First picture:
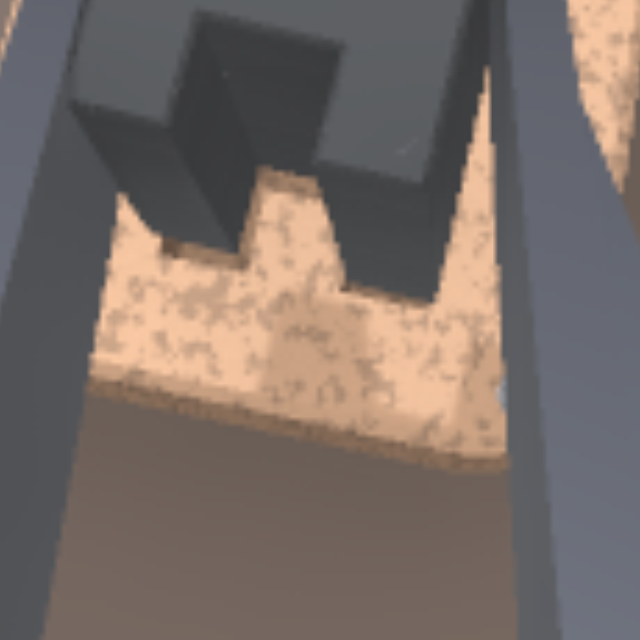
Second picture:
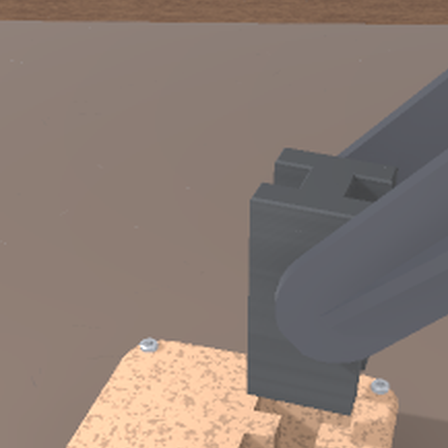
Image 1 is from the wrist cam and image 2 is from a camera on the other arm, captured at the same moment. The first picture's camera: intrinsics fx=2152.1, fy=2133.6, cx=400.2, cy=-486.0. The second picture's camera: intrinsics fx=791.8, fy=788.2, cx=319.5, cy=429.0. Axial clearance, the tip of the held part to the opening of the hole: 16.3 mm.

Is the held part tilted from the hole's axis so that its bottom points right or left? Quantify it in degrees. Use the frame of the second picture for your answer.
0°
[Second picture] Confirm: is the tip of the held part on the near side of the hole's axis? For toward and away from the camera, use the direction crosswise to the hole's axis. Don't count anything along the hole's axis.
no
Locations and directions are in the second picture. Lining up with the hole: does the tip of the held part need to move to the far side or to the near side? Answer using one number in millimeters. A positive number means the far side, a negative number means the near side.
-1.3
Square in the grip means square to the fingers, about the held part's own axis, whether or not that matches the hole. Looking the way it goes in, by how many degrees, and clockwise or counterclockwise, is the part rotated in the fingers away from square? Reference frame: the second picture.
It's rotated 14° clockwise away from square.
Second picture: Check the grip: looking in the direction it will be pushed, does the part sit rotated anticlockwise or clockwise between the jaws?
It sits rotated clockwise between the jaws.
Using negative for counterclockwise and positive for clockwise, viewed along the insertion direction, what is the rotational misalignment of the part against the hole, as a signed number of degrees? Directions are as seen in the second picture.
+2°
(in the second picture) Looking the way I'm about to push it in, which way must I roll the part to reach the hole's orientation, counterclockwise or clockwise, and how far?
Counterclockwise, 2°.
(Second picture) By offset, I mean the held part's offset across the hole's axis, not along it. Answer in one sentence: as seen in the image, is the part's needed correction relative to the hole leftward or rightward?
Its needed correction is leftward.
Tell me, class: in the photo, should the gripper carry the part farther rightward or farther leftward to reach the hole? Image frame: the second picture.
It should carry it farther leftward.
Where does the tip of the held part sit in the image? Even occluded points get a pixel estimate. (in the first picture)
(329, 125)
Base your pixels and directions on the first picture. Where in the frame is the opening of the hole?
(323, 143)
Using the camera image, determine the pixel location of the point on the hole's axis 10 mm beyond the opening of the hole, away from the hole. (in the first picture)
(318, 118)
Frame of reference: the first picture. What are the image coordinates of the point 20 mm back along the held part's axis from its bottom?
(314, 66)
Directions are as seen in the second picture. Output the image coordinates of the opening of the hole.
(297, 430)
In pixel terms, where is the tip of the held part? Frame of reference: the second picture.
(310, 374)
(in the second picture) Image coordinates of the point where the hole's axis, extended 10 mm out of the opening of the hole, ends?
(300, 398)
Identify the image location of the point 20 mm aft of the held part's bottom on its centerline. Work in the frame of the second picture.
(317, 300)
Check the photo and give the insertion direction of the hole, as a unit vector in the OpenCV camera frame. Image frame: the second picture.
[-0.07, 0.73, 0.67]
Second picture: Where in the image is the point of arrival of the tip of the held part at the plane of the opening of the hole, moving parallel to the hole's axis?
(306, 427)
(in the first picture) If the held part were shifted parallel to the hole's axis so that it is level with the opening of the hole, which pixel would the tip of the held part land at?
(336, 166)
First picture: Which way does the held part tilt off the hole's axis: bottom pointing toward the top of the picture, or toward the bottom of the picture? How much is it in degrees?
0°
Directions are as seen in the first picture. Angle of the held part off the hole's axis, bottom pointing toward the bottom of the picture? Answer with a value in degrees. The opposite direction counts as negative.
0
